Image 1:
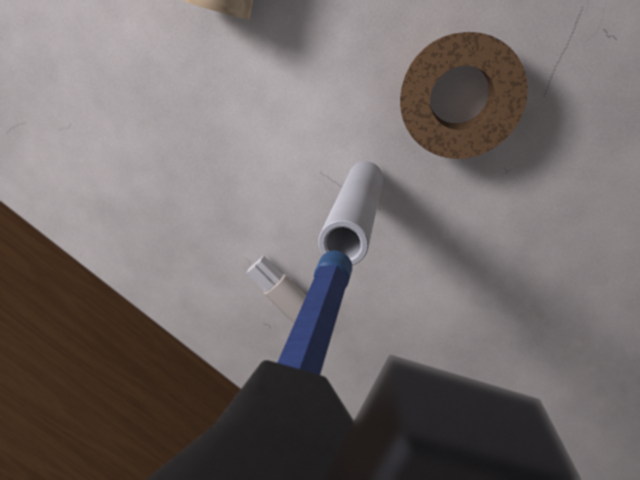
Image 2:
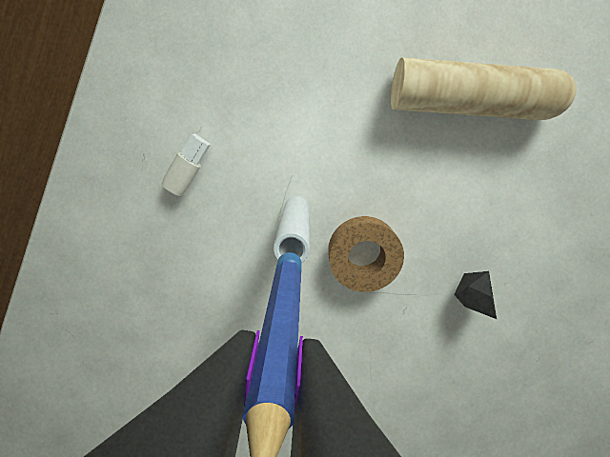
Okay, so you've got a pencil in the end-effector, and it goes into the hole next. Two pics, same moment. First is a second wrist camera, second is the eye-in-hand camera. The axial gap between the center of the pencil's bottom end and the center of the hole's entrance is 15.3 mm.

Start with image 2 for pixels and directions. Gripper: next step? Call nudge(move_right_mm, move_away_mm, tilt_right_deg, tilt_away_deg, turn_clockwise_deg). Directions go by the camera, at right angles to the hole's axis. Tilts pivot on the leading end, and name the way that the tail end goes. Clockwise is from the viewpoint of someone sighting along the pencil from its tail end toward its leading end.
nudge(0.0, 0.0, 0, 0, 0)
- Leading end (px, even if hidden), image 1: (336, 264)
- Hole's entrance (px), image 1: (343, 244)
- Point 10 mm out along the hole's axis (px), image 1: (338, 257)
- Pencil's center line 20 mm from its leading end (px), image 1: (323, 298)
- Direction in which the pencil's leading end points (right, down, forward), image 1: [0.20, -0.39, 0.90]
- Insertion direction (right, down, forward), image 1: [0.19, -0.39, 0.90]
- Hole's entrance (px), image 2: (291, 249)
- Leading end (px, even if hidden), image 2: (289, 263)
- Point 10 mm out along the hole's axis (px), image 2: (290, 258)
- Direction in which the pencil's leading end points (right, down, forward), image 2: [0.01, -0.29, 0.96]
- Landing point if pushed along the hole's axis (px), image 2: (291, 250)
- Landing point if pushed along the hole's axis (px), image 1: (343, 244)

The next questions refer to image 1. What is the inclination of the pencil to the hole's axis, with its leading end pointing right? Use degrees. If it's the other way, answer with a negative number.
0
